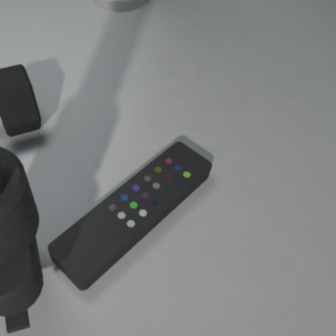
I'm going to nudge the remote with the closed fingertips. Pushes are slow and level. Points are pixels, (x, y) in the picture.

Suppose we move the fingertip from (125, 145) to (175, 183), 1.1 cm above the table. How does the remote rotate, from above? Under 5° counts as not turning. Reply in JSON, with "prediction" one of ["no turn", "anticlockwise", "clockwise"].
{"prediction": "clockwise"}
